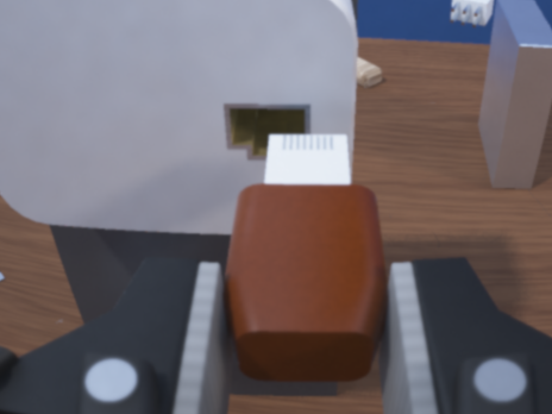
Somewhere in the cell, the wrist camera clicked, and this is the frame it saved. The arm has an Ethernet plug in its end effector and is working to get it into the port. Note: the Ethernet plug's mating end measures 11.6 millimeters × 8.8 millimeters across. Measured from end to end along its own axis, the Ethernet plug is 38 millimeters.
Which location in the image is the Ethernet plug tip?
[308, 151]
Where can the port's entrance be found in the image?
[267, 127]
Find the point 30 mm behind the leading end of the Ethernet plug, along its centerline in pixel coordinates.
[305, 303]
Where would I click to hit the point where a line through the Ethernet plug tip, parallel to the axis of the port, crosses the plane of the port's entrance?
[307, 129]
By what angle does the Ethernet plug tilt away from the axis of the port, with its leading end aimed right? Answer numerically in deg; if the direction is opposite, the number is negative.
1
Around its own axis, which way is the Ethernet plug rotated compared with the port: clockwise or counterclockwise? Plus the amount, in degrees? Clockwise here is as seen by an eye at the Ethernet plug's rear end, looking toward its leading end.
0 degrees
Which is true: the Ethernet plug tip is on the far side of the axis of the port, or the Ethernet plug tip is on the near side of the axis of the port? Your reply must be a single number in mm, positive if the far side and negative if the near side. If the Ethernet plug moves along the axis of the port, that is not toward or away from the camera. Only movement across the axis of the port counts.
0.0
